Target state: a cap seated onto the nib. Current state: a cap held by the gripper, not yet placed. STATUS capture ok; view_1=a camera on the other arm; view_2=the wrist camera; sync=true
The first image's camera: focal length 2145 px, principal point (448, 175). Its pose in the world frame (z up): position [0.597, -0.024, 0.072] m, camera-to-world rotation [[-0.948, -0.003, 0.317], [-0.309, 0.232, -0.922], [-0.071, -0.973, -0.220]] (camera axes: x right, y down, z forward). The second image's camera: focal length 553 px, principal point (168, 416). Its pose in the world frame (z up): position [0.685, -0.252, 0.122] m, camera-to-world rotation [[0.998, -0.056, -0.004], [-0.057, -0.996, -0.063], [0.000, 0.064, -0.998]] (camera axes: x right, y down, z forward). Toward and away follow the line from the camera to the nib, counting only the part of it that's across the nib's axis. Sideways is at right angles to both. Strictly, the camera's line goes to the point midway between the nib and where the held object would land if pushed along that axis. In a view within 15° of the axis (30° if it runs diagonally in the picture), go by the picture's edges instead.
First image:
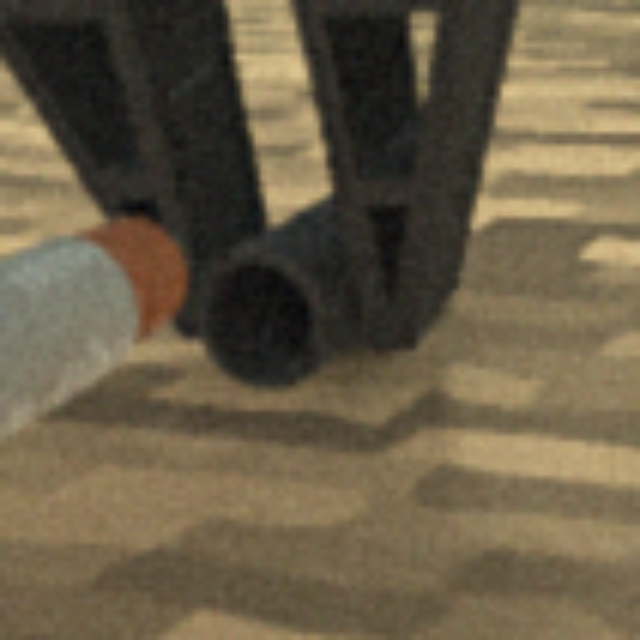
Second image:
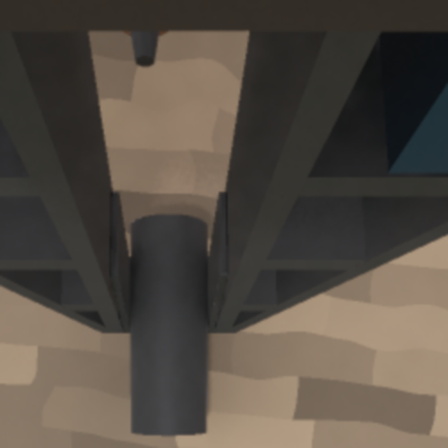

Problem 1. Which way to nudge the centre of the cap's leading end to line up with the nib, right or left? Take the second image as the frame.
Left
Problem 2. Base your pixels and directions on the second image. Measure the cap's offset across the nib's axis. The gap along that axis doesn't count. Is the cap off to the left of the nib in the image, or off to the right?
It's off to the right.
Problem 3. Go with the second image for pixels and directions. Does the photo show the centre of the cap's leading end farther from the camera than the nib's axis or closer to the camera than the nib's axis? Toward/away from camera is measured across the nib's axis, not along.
Farther
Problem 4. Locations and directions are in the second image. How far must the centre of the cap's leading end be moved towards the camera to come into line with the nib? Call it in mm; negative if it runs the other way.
+13.8
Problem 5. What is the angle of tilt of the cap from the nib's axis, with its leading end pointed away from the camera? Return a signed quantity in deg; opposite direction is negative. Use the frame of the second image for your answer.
0
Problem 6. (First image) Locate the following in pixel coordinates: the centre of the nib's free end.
(172, 252)
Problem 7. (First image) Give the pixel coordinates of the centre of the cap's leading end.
(259, 320)
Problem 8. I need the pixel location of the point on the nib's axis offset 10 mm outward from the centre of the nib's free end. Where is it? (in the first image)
(222, 225)
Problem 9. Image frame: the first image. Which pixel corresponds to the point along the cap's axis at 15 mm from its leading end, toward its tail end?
(319, 280)
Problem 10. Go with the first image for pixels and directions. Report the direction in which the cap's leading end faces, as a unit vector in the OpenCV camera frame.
[-0.36, 0.23, -0.90]
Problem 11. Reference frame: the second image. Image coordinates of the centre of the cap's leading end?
(168, 225)
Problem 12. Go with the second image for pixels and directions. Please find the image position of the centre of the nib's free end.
(144, 61)
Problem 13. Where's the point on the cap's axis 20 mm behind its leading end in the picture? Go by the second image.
(168, 326)
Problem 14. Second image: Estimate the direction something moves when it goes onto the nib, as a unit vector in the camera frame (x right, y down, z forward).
[0.00, -1.00, -0.06]
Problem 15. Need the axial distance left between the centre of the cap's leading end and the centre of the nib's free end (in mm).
23.7
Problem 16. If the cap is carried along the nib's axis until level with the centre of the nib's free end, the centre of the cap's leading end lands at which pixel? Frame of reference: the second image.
(168, 102)
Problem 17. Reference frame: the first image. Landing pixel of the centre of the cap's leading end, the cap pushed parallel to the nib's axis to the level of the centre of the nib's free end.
(148, 393)
